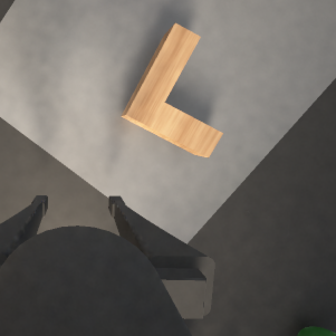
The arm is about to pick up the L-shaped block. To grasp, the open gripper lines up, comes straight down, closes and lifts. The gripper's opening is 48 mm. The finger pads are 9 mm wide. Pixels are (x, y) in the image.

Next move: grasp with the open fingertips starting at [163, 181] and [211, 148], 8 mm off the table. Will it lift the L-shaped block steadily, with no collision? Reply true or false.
false
